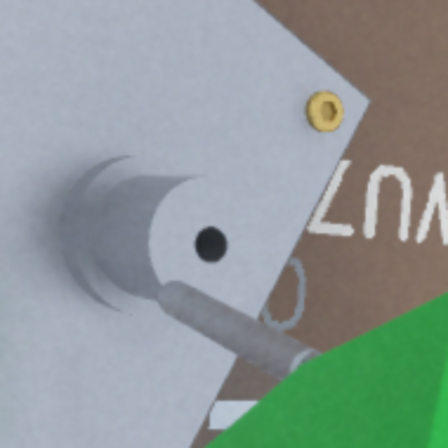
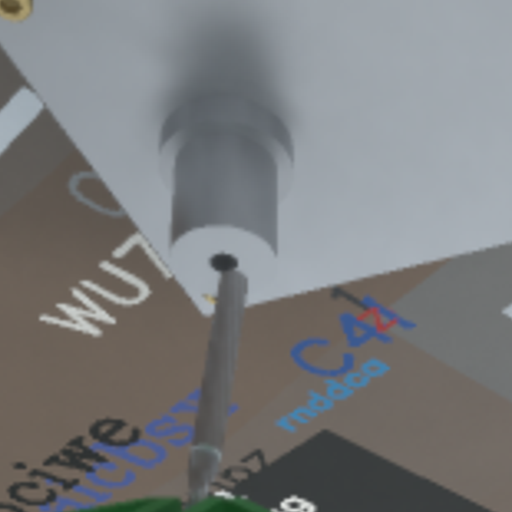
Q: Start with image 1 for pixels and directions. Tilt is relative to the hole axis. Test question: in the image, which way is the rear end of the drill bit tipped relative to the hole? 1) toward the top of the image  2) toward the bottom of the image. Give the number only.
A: 2

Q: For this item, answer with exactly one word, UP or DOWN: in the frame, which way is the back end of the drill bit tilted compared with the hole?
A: DOWN

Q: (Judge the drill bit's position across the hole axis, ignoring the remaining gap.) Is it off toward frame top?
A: No

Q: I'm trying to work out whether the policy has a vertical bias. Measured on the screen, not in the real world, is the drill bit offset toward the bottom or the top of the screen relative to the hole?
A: Bottom

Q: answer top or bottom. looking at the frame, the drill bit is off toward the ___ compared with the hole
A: bottom

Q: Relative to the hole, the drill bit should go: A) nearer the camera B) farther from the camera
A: B
